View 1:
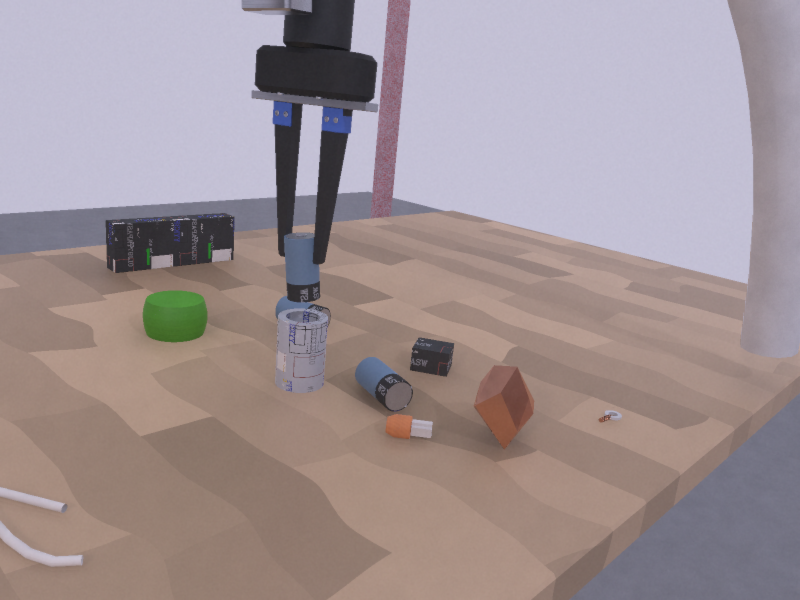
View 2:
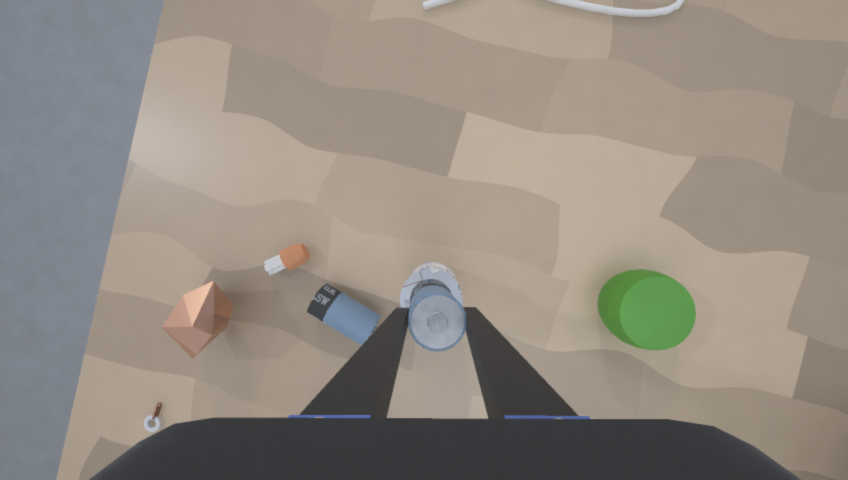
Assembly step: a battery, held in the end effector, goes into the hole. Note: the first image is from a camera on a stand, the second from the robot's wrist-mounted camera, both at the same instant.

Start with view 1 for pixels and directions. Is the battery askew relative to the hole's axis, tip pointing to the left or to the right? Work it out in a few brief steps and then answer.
Tip at (303,297)
50 mm back along its center line: (301,235)
If it were straight, that would be at (307,235)
The difference has a component of 6.2 px to the left
At about 1.32 px/mm, that's 6.2 / 1.32 = 4.7 mm
Its rear end leans asin(4.7 / 50) = 5° that way, so its tip points to the right
=> right
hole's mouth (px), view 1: (303,316)
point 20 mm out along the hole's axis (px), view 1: (304,292)
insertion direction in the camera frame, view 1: [-0.10, 0.95, 0.30]
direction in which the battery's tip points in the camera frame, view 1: [0.00, 0.95, 0.31]
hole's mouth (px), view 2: (431,300)
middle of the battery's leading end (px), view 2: (431,305)
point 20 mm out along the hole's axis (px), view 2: (430,306)
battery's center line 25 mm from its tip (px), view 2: (434,312)
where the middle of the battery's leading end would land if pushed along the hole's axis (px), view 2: (431,300)
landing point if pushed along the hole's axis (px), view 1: (302,316)
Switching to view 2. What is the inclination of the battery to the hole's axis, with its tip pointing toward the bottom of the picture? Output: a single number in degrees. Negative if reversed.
3
